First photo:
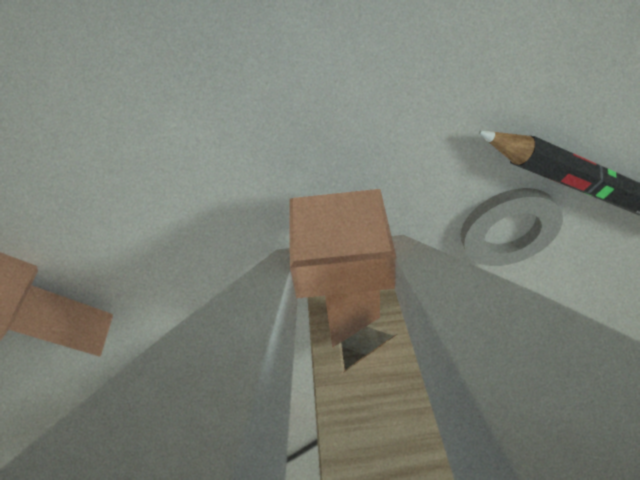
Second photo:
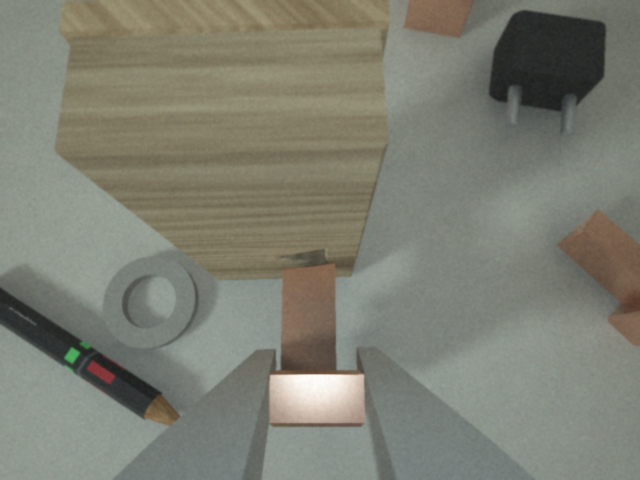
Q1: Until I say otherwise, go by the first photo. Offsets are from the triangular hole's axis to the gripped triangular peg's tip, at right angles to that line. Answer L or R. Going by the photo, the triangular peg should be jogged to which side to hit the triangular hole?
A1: R
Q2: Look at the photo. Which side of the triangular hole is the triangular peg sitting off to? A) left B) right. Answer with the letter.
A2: A
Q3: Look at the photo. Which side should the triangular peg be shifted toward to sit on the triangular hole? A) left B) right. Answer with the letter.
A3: B
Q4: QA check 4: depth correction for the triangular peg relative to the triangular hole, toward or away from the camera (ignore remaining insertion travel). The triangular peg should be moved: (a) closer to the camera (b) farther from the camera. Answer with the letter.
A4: a
